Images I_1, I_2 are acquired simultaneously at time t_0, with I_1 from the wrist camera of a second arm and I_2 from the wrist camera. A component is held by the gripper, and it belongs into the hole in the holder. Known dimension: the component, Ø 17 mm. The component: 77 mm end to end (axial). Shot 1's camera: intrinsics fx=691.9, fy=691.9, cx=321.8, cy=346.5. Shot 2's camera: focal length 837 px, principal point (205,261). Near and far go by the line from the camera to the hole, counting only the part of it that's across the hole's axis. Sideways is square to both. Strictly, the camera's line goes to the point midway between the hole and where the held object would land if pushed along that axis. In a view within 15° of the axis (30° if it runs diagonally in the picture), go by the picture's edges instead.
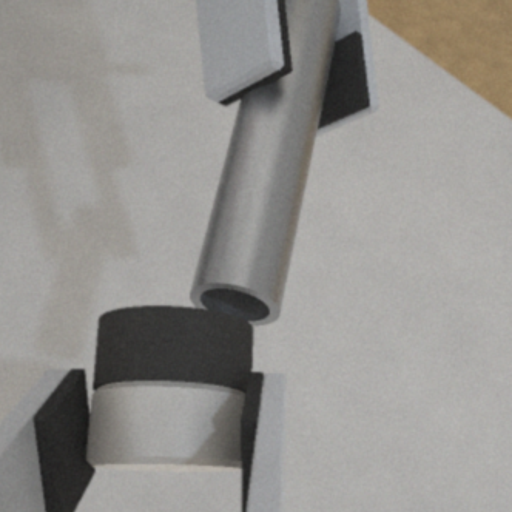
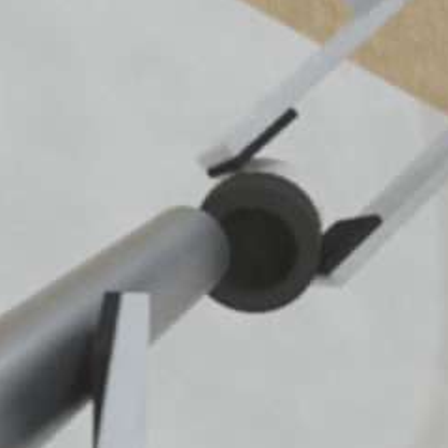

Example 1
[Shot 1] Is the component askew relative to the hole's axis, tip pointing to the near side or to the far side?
Near side
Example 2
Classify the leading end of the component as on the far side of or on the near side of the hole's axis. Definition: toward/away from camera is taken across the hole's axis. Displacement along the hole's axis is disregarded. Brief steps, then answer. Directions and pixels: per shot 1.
Shot 1: tip at (234,305), hole at (177,326)
Shot 2: tip at (187,249), hole at (251,251)
Let g be the gap along the axis, d the offset away from shot 1's camera, and s the offset to the right in shot 1
s ≈ 9.8 mm
In shot 1 it looks 4.5 mm out along the axis: 0.97 g - 0.24 d + 0.01 s = 4.5
In shot 2 it looks 3.2 mm out along the axis: 0.36 g + 0.83 d - 0.42 s = 3.2
Solving: g = 6.1 mm, d = 6.2 mm
Answer: Far side
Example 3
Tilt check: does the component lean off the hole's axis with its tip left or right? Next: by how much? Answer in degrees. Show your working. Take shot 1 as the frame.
Tip at (234,305)
50 mm back along its center line: (283,97)
If it were straight, that would be at (244,66)
The difference has a component of 42.0 px right
At about 4.87 px/mm, that's 42.0 / 4.87 = 8.6 mm
Its back end leans asin(8.6 / 50) = 10° that way, so its tip points left
Answer: 10° left
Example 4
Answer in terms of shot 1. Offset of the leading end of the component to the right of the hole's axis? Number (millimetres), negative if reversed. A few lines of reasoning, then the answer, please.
Tip at (234,305), hole at (177,326)
Gap along the axis ≈ 6.1 mm
Pushed straight in, it lands at (233,337)
Its miss has a component of 56.3 px right
Scale that way ≈ 5.72 px/mm
Offset = 56.3 / 5.72 = 9.8 mm
Answer: 9.8
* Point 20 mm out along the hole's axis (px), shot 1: (184,217)
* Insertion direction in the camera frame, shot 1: [-0.01, 0.97, -0.22]
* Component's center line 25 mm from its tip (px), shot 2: (125,297)
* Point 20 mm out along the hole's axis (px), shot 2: (238,291)
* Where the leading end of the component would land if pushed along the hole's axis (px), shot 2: (193,238)
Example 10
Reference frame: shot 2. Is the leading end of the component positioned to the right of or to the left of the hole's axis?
Left
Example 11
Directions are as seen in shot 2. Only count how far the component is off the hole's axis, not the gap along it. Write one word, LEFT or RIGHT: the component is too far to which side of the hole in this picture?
LEFT
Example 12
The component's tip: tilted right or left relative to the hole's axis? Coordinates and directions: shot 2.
Right
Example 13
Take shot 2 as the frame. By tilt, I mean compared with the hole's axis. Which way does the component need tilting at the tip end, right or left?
Left
